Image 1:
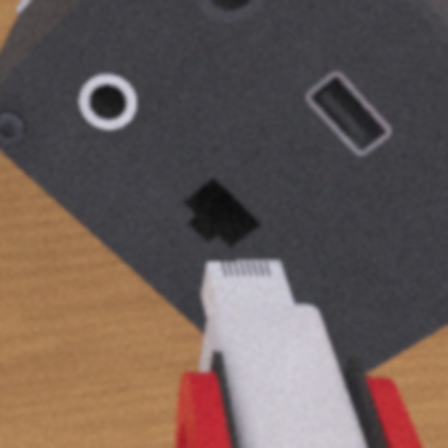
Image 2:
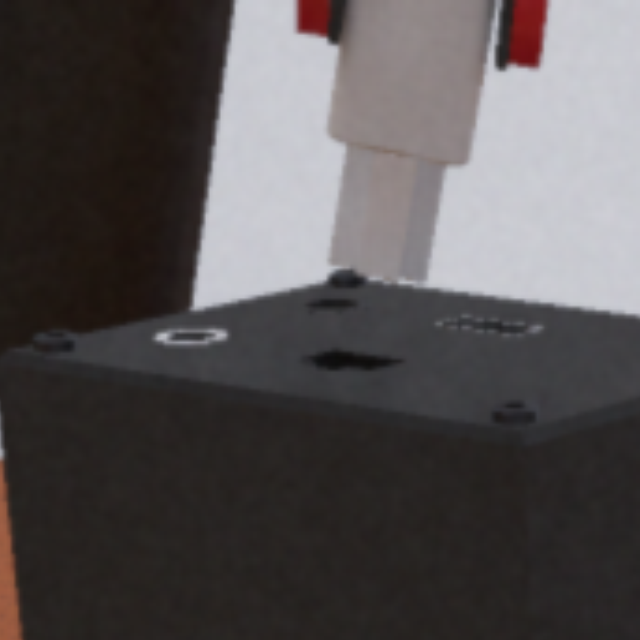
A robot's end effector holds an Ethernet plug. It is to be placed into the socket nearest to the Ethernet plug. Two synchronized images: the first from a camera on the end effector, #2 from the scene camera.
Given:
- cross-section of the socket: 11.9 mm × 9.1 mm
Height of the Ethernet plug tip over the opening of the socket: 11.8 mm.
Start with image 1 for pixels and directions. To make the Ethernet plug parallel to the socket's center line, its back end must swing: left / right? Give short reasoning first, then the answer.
Tip at (239, 277)
30 mm back along its center line: (277, 409)
If it were straight, that would be at (231, 397)
The difference has a component of 47.0 px right
At about 7.25 px/mm, that's 47.0 / 7.25 = 6.5 mm
Its back end leans asin(6.5 / 30) = 13° that way, so its tip points left
So: Left
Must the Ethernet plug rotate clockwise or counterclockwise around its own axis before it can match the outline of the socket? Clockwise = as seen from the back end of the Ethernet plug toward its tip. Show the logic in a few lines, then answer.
Across its tip, its midline runs from (204, 277) to (275, 277)
Matched to the socket, that would run from (215, 258) to (263, 295)
So it's rolled about 40° counterclockwise
So: Clockwise
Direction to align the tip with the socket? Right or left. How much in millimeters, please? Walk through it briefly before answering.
Tip at (239, 277), socket at (222, 213)
Gap along the axis ≈ 11.8 mm
Pushed straight in, it lands at (242, 238)
Its miss has a component of 22.1 px right
Scale that way ≈ 6.05 px/mm
Offset = 22.1 / 6.05 = 3.7 mm
So: 3.7 mm left
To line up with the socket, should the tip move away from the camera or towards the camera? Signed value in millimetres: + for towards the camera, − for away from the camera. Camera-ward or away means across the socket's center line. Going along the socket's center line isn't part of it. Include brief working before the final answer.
Image 1: tip at (239, 277), socket at (222, 213)
Image 2: tip at (378, 268), socket at (352, 360)
Let g be the gap along the axis, d the offset away from image 1's camera, and s the offset to the right in image 1
s ≈ 3.7 mm
In image 1 it looks 9.8 mm out along the axis: 0.51 g + 0.86 d - 0.02 s = 9.8
In image 2 it looks 10.7 mm out along the axis: 0.98 g - 0.2 d + 0.01 s = 10.7
Solving: g = 11.8 mm, d = 4.5 mm
So: +4.5
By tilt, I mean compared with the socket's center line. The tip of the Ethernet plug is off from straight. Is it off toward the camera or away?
toward
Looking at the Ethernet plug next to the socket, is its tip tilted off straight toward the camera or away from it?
Its tip is tilted off toward the camera.
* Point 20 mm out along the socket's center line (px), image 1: (215, 281)
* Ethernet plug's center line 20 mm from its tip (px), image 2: (405, 101)
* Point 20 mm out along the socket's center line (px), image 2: (340, 193)
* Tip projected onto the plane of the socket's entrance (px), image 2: (384, 366)
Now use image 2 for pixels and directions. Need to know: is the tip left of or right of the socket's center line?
Right
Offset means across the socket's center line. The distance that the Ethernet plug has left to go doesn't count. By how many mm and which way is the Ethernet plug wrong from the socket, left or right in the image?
3.8 mm right
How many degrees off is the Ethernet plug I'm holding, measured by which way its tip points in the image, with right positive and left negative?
-13°
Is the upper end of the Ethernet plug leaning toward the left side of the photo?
No
